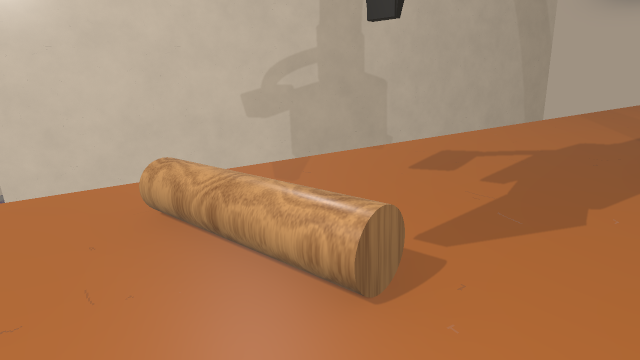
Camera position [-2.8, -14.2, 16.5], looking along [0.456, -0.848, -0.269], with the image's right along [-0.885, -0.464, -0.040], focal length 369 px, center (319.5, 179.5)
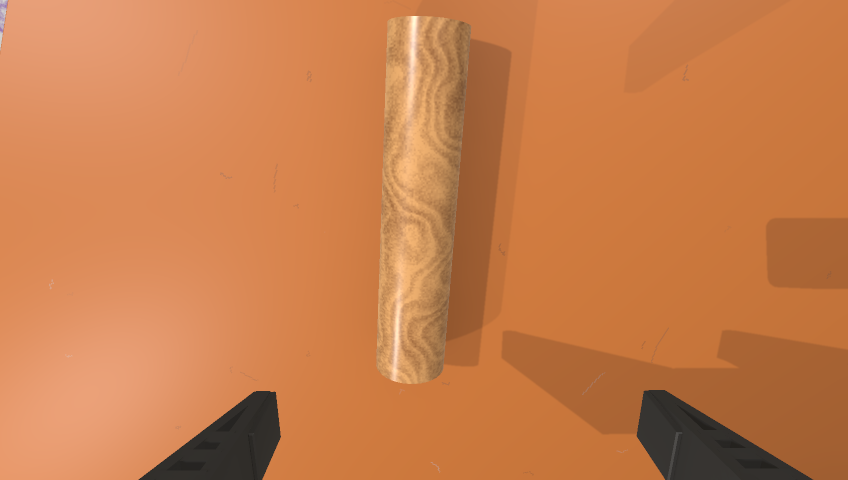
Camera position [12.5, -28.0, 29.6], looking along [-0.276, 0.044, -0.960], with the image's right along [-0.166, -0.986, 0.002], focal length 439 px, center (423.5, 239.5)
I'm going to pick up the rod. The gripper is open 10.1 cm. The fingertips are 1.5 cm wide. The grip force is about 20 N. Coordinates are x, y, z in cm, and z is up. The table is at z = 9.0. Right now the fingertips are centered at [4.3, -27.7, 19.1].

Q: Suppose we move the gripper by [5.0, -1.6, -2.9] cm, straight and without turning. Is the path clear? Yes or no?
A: Yes

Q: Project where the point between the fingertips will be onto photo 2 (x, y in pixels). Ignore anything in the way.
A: [480, 208]

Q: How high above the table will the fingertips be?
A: 7.2 cm
